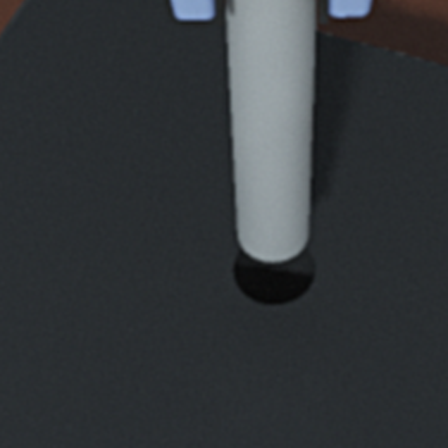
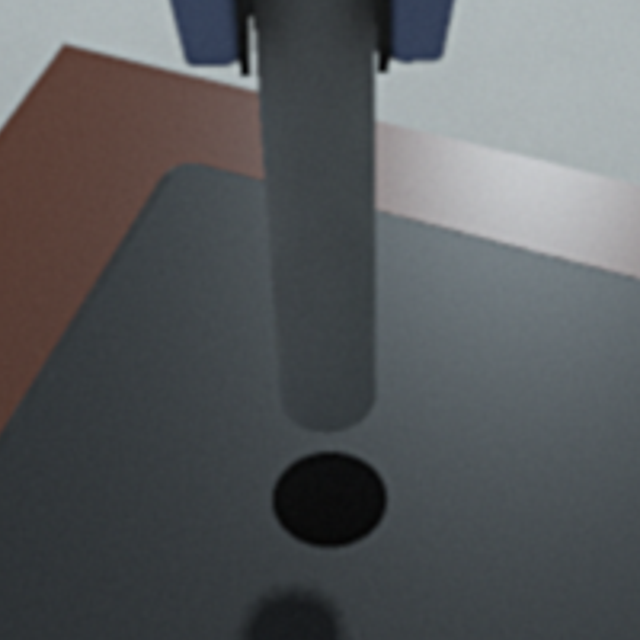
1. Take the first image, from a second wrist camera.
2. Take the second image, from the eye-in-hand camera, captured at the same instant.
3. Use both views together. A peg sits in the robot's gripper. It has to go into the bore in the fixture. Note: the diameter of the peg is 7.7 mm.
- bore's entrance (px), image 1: (274, 269)
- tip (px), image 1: (273, 231)
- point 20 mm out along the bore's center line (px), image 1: (271, 167)
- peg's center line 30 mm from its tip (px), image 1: (271, 45)
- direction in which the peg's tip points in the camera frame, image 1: [0.00, 0.60, 0.80]
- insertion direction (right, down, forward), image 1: [0.01, 0.60, 0.80]
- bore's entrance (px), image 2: (329, 498)
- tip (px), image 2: (327, 393)
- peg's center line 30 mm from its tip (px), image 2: (317, 111)
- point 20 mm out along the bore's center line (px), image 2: (326, 345)
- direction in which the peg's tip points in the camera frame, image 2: [0.02, 0.68, 0.73]
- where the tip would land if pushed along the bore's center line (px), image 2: (329, 476)
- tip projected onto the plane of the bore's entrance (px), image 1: (274, 285)

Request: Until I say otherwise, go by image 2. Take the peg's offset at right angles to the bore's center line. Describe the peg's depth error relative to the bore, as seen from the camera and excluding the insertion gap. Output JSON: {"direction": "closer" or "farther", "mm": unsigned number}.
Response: {"direction": "farther", "mm": 2.2}

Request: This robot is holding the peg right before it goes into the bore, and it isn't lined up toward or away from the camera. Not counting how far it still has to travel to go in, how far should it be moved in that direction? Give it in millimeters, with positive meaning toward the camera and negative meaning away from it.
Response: +2.2 mm

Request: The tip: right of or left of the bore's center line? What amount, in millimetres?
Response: 0.0 mm

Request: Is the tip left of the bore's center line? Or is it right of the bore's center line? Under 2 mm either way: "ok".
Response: ok

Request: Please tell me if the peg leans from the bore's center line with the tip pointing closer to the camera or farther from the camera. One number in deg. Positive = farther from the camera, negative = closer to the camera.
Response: 0
